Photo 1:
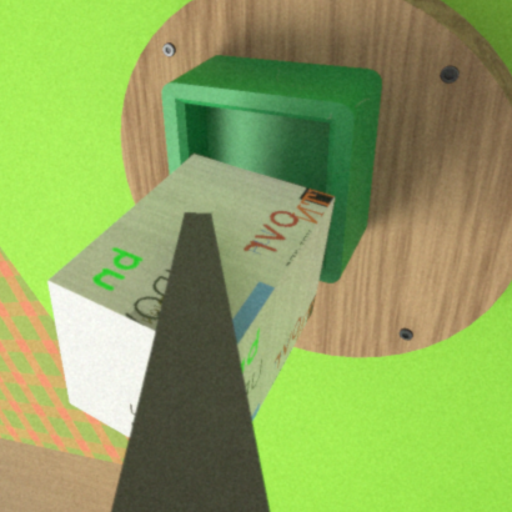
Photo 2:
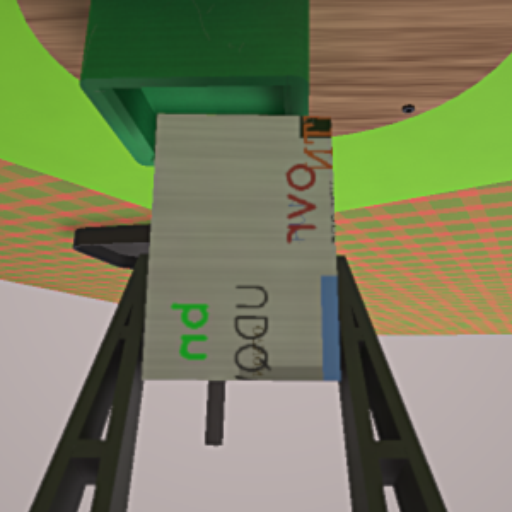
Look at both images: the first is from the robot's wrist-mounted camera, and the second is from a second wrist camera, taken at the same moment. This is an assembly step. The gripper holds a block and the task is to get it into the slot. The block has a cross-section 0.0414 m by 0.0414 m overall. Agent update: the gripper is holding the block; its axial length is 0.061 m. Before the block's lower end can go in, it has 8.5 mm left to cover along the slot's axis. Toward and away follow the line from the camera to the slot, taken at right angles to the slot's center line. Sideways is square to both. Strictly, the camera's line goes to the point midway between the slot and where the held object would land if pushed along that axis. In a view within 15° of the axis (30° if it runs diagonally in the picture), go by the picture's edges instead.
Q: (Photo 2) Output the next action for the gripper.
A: Turn the block 6° counterclockwise, as seen from its back end. Move the block 10.2 mm left and 6.7 mm away from the camera. Then push it straight in.
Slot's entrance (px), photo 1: x=250, y=184
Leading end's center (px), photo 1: x=254, y=234
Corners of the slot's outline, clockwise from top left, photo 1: x=181, y=105, x=327, y=125, x=319, y=263, x=191, y=229
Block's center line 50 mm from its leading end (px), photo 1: x=161, y=351
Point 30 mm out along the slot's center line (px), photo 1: x=201, y=236
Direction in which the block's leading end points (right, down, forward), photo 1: [0.51, -0.48, 0.71]
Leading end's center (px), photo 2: x=244, y=149
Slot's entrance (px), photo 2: x=208, y=129
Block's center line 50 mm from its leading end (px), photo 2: x=242, y=334
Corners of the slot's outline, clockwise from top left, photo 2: x=108, y=91, x=282, y=89, x=287, y=159, x=153, y=159
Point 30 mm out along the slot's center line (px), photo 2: x=202, y=229
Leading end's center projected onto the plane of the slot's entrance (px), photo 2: x=245, y=121
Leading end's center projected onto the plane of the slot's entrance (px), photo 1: x=266, y=219
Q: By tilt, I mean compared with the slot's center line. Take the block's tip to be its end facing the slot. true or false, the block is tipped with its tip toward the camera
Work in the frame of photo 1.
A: true
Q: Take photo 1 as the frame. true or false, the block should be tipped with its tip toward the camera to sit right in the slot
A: false
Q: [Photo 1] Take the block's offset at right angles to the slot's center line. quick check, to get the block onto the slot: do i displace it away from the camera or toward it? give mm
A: toward the camera, 6.4 mm
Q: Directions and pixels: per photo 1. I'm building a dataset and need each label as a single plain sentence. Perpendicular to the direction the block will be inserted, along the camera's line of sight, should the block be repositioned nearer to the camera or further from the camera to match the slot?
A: It should be repositioned nearer to the camera.
